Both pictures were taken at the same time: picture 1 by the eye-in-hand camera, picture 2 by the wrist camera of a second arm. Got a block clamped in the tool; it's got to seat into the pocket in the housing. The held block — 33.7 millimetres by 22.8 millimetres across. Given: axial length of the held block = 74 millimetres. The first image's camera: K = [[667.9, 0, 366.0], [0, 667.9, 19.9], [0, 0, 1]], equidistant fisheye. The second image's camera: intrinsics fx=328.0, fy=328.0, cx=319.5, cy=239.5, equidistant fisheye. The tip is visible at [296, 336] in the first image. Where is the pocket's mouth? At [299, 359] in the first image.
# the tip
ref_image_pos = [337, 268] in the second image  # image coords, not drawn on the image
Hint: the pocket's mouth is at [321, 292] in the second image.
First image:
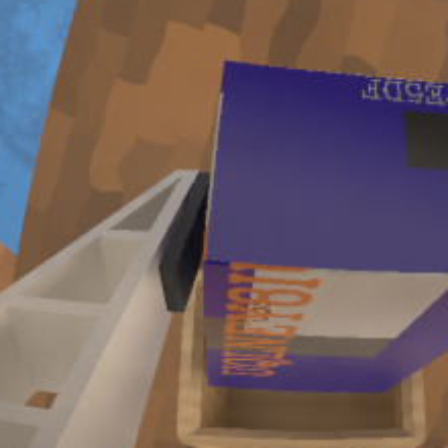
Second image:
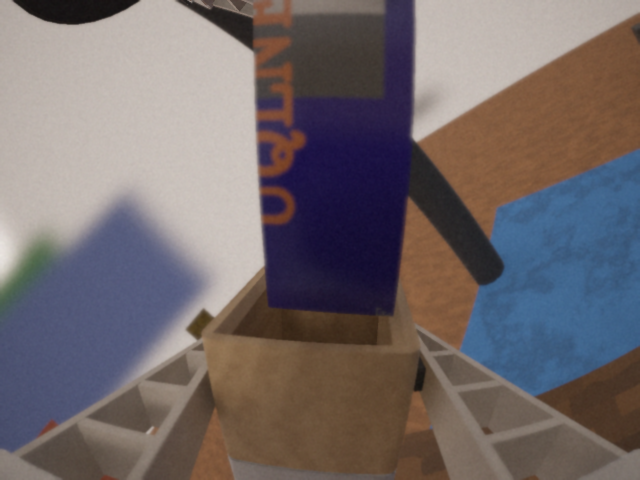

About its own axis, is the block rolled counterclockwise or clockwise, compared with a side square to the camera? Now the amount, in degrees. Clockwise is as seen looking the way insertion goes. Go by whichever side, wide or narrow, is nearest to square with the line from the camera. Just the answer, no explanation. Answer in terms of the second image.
4 degrees clockwise
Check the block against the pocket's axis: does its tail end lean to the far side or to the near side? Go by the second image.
near side
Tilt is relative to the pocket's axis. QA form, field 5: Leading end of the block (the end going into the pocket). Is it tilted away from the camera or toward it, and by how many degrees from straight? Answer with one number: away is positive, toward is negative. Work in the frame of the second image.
12°
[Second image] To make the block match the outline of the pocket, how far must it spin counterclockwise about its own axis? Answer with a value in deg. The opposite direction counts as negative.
0
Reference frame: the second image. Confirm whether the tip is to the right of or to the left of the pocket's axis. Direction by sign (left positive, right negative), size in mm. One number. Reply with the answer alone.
-3.6
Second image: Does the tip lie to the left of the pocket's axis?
no
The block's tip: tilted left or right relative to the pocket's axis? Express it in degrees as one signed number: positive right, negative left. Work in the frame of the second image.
0
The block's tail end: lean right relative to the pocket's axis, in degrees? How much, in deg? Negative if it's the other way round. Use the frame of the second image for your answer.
0
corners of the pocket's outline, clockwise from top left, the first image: [204, 288], [397, 288], [404, 427], [197, 425]
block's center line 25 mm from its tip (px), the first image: [314, 302]
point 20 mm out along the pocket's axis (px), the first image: [290, 340]
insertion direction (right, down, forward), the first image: [-0.01, 0.63, 0.78]
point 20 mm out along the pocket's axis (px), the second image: [321, 205]
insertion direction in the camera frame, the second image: [0.00, 0.97, 0.22]
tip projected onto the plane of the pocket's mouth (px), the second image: [337, 293]
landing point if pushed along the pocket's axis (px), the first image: [299, 342]
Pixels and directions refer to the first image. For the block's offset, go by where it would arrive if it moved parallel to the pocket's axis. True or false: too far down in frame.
False
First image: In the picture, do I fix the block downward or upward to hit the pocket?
Fix it downward in the picture.
